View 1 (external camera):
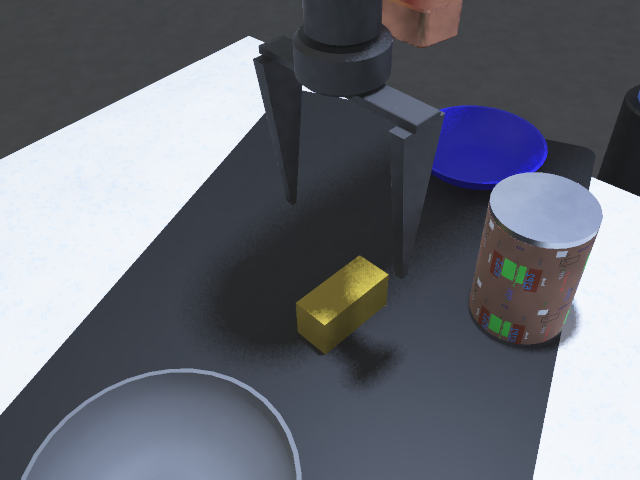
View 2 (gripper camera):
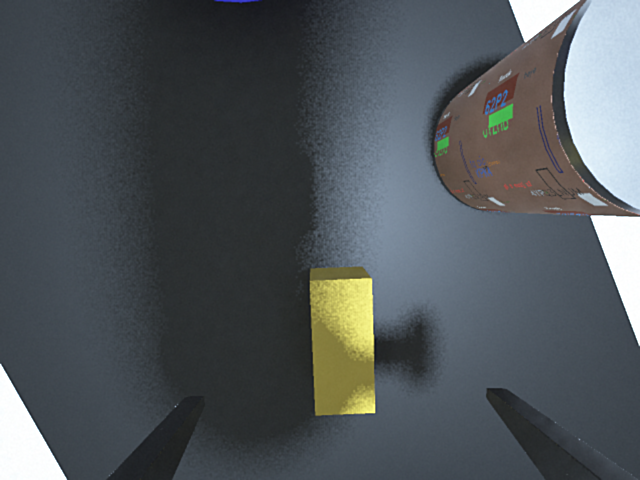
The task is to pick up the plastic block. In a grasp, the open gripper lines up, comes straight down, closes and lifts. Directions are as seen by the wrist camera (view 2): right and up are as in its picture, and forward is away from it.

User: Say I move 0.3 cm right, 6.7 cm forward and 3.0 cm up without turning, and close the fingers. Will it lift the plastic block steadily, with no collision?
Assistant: Yes

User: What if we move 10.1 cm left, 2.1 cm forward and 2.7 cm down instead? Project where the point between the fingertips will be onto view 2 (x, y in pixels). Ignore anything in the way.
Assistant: (102, 439)

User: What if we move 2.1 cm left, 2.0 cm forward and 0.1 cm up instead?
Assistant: (292, 373)
